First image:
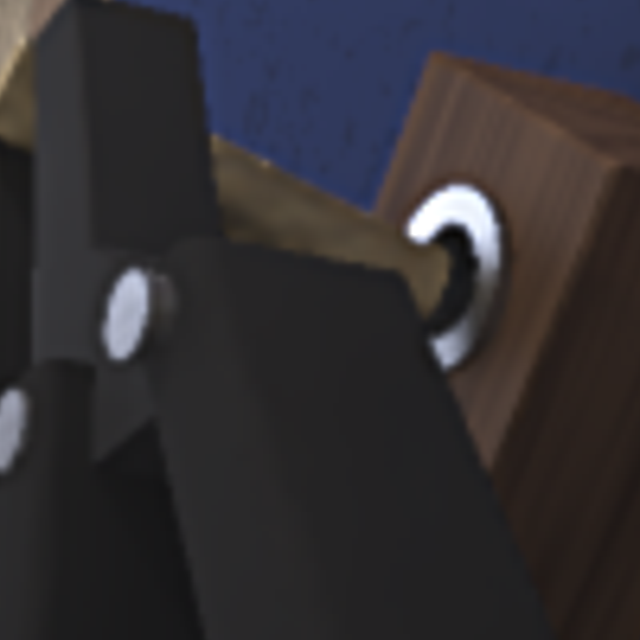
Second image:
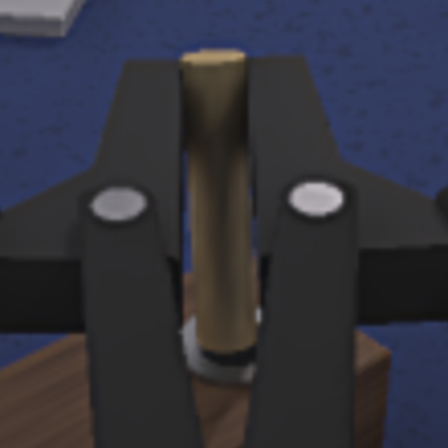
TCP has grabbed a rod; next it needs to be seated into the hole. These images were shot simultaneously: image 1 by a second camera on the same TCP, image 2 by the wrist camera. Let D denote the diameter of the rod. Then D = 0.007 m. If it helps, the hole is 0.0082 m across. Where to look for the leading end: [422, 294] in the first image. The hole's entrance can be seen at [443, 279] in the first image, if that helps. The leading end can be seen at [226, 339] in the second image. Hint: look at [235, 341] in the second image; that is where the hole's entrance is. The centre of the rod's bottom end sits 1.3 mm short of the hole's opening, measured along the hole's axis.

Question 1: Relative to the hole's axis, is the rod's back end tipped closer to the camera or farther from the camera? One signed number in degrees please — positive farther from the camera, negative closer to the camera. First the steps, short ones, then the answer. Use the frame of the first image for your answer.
If it were straight, the rod would be seen about 58° from end-on
It's seen about 70° from end-on
Its back end leans 70 - 58 = 12° farther from the camera, so its leading end points closer to the camera
=> 12
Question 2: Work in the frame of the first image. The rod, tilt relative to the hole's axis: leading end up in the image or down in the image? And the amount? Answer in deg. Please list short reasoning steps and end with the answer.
Leading end at [422, 294]
30 mm back along its center line: [47, 104]
If it were straight, that would be at [27, 217]
The difference has a component of 117.4 px up in the image
At about 14.95 px/mm, that's 117.4 / 14.95 = 7.9 mm
Its back end leans asin(7.9 / 30) = 15° that way, so its leading end points down in the image
=> 15° down
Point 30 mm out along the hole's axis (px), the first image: [51, 202]
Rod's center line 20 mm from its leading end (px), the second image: [219, 175]
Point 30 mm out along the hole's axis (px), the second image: [229, 129]
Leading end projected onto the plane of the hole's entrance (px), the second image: [227, 347]
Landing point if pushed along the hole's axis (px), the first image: [437, 296]
